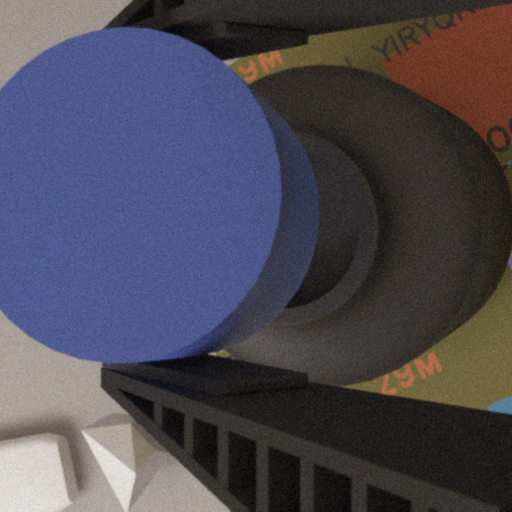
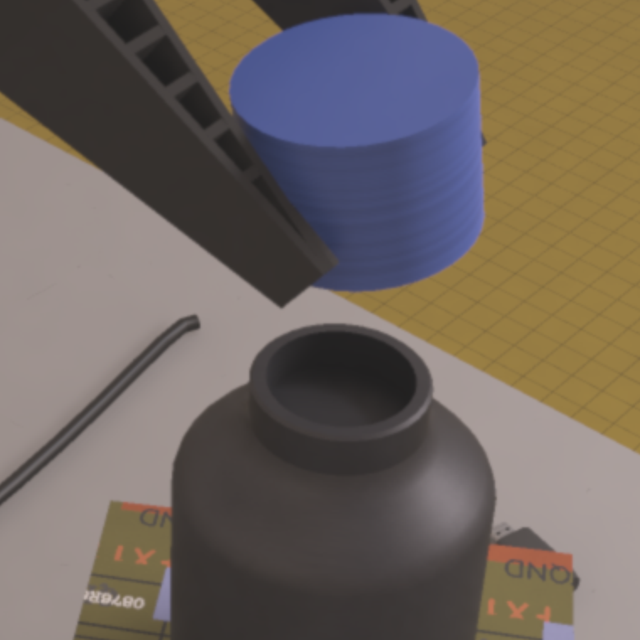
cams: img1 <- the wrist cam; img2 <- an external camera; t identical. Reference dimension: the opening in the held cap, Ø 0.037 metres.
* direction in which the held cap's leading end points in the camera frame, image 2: [0.14, 0.79, 0.60]
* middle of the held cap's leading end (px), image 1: x=179, y=215
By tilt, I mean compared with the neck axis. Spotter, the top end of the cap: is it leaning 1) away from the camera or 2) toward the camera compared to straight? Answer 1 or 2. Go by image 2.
2
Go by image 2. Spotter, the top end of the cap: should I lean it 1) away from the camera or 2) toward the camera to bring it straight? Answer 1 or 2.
1
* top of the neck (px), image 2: x=341, y=377
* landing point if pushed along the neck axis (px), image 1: x=259, y=214
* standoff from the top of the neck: 40 mm
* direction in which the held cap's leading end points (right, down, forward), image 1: [0.28, 0.10, 0.96]
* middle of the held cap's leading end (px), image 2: x=364, y=220
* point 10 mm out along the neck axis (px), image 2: x=344, y=336
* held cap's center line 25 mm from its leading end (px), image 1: x=126, y=197
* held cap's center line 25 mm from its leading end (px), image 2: x=354, y=100
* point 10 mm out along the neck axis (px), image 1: x=262, y=228
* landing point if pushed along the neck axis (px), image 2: x=350, y=391
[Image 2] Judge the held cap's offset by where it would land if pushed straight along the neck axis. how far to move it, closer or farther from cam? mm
farther, 4 mm
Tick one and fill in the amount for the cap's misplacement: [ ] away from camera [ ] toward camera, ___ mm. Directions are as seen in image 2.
Toward camera, 4 mm
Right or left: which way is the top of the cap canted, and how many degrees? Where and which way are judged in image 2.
Left, 7.6 degrees
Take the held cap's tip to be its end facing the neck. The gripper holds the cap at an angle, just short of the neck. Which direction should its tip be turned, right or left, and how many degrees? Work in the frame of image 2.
Left, 7.6 degrees
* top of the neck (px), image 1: x=279, y=227
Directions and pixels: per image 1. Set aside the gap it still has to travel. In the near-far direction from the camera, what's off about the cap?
It's too far from the camera.
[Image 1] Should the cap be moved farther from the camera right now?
No
